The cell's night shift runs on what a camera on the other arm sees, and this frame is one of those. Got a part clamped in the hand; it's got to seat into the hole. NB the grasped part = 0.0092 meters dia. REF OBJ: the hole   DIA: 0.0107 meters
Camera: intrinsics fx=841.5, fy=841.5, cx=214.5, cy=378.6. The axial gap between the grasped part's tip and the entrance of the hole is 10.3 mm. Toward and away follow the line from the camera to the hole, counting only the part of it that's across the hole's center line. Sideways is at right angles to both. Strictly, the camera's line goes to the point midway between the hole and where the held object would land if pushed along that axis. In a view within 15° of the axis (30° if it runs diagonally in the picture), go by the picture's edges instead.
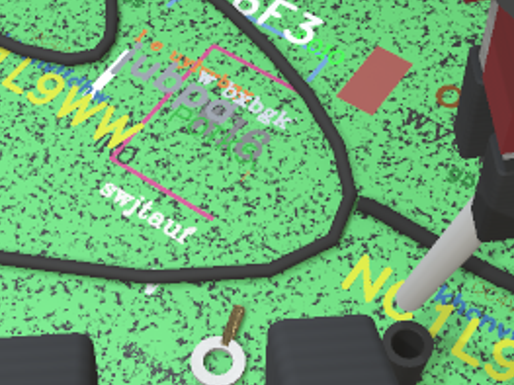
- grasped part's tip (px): [409, 297]
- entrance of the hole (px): [408, 343]
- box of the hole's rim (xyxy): [391, 328, 424, 357]
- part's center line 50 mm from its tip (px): [451, 250]
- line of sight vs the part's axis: 19°
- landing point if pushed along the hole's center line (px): [403, 312]
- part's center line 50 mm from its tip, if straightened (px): [444, 211]
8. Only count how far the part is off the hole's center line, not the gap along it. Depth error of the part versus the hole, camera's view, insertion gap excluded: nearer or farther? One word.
farther
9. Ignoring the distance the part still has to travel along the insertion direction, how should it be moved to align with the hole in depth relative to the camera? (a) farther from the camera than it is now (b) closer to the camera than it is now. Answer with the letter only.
b
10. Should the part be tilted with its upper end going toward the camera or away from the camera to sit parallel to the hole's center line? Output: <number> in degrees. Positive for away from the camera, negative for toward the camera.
12
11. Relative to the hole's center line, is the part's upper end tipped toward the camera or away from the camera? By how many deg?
toward, 12°
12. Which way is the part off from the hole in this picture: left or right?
left
